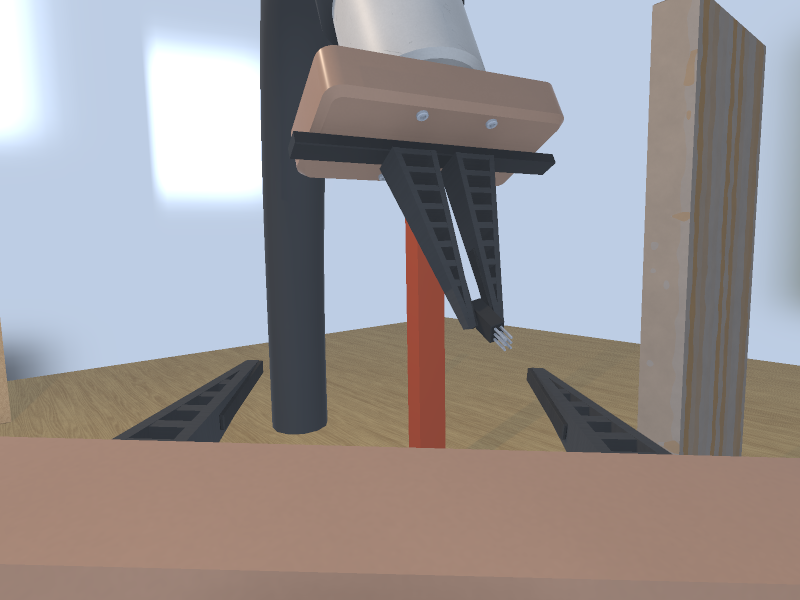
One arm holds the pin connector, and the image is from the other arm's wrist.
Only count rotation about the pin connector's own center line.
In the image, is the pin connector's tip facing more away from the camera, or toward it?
toward
